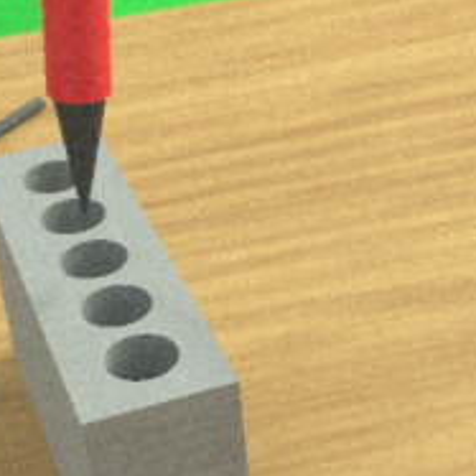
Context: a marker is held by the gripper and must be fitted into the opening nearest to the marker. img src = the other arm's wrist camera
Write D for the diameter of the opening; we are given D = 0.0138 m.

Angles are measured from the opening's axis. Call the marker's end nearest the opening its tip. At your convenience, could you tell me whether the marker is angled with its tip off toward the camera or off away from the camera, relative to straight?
Toward

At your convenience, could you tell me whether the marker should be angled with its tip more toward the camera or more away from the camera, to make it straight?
Away

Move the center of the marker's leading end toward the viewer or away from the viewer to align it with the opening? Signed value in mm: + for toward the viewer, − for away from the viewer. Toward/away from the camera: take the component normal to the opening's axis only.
1

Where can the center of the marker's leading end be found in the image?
(84, 211)

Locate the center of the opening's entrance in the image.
(93, 258)

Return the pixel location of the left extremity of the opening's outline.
(59, 264)

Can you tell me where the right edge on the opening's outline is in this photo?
(128, 253)

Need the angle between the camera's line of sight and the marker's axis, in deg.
63°

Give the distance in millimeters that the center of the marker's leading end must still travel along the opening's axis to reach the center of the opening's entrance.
11 mm

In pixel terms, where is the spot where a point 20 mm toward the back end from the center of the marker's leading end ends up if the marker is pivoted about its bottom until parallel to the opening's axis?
(69, 120)

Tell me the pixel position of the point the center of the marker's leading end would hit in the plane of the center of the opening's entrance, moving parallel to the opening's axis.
(91, 256)
